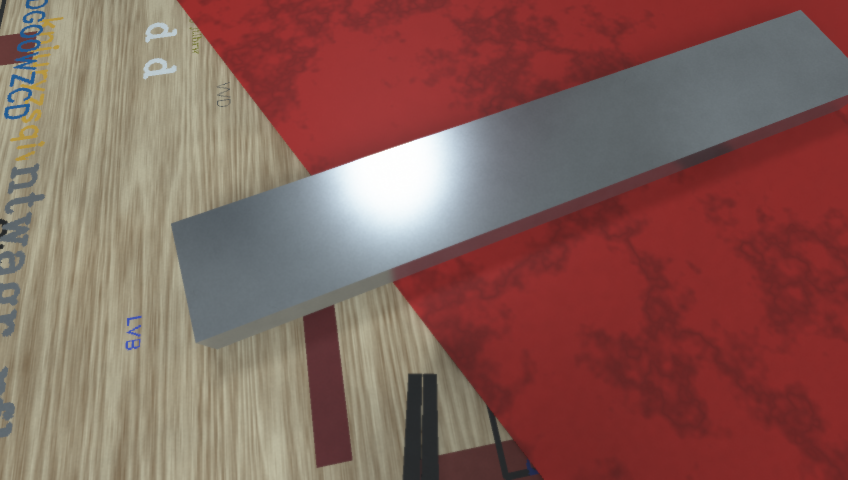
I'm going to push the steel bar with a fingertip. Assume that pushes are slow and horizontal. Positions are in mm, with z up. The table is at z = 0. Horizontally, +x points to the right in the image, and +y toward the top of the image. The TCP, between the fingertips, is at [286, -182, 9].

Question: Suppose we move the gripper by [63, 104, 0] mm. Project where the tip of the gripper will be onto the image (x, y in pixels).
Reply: [583, 102]

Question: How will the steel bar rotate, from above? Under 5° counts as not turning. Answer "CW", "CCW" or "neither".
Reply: neither
